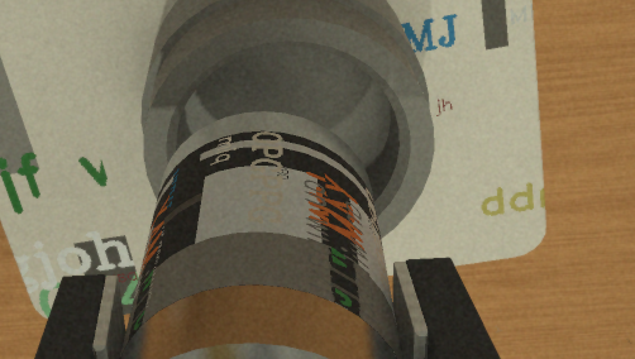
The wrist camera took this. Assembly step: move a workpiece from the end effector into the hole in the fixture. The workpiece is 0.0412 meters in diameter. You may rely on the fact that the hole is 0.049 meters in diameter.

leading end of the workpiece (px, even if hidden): x=265, y=199
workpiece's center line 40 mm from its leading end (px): x=260, y=349
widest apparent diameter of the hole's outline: 225 px
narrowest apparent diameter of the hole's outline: 193 px
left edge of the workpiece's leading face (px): x=171, y=203
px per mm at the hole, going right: 4.6
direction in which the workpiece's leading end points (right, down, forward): [0.09, -0.41, 0.91]
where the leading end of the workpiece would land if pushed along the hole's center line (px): x=262, y=147
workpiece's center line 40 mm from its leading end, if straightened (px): x=273, y=349
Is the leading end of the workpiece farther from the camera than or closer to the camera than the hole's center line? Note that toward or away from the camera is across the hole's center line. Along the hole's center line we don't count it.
closer
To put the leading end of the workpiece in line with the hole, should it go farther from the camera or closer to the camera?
farther
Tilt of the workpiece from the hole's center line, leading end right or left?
right
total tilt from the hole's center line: 3°
